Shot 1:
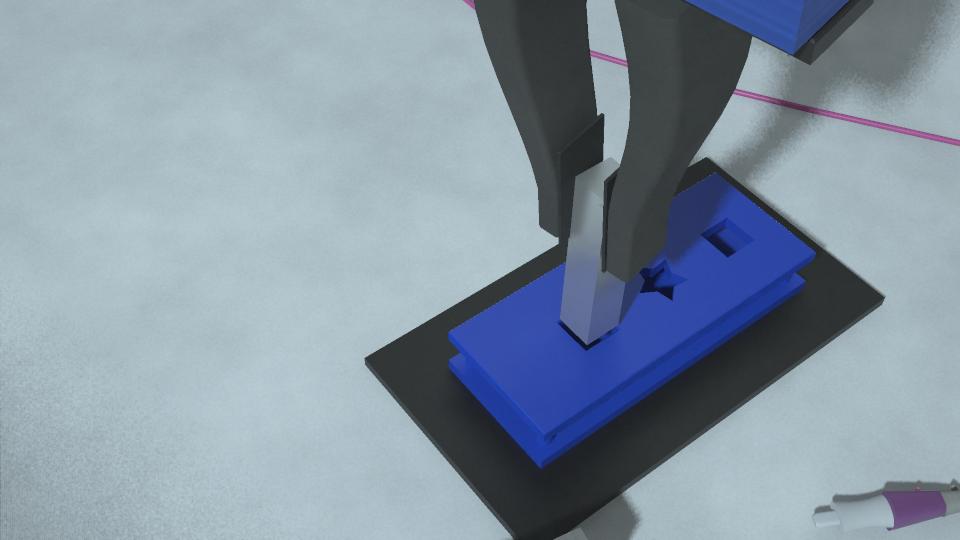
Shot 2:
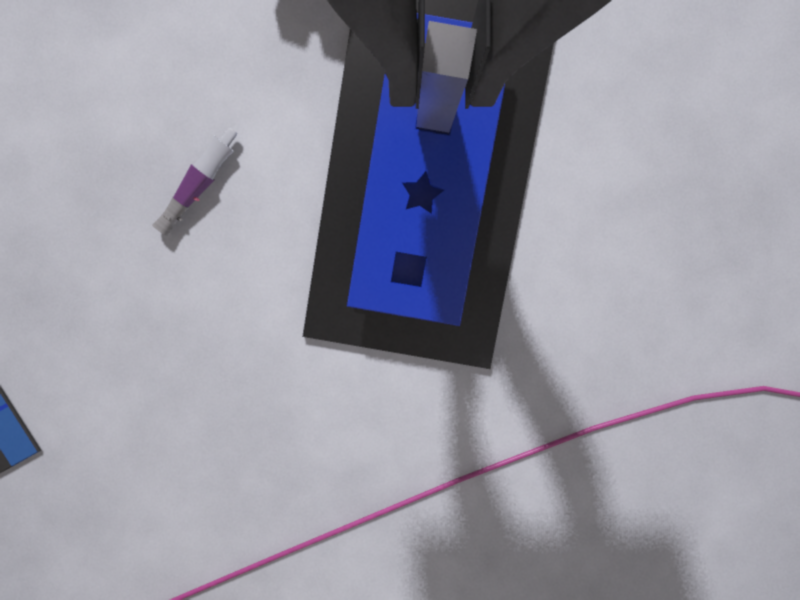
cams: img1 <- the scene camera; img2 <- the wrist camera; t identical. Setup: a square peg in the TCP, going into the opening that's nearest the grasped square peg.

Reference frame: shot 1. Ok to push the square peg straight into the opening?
Yes. It's lined up and straight, so slide it straight in.
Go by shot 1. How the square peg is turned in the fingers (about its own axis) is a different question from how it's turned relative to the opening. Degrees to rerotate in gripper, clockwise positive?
-10°
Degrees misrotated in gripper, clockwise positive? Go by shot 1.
+10°
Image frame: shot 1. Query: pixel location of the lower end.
[588, 321]
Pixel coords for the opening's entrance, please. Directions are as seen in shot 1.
[588, 325]
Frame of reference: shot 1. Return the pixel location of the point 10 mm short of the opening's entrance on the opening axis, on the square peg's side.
[591, 305]
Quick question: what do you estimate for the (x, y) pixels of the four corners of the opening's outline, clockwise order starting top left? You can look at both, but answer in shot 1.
[558, 322], [590, 302], [618, 328], [586, 349]
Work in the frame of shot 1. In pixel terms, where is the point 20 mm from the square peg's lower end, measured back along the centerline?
[594, 280]
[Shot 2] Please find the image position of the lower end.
[435, 112]
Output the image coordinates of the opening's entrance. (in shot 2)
[435, 114]
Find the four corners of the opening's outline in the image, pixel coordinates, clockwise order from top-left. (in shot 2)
[421, 94], [455, 100], [449, 134], [415, 129]
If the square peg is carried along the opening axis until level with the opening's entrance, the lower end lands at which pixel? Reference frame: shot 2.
[435, 114]
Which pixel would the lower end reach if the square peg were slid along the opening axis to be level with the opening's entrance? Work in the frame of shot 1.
[588, 325]
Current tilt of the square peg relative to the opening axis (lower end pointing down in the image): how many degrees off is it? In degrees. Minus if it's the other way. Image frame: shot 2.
0
